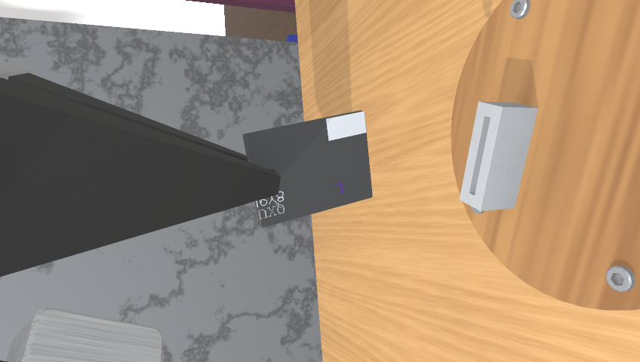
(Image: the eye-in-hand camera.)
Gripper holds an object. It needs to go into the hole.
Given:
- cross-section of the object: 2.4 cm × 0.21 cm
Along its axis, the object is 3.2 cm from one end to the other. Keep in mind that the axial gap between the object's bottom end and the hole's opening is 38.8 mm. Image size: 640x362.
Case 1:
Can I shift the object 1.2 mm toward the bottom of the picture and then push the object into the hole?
No. Tilt the object's tail end 11 deg toward the top of the picture and 3 deg to the near side, pivoting on its leading end. Twist it 4 deg clockwise, as seen from its tail end. Then make that move, and push it straight in.
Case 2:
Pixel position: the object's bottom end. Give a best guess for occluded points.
[367, 154]
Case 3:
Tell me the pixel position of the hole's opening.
[479, 156]
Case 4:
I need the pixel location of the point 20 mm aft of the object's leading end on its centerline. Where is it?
[297, 171]
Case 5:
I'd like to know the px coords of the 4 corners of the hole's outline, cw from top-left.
[484, 115], [490, 117], [474, 195], [469, 192]
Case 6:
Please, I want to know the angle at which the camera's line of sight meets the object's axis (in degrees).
65 deg
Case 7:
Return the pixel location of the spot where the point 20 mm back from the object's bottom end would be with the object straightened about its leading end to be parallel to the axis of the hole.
[297, 156]
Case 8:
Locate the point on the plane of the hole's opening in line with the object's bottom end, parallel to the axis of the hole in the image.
[480, 152]
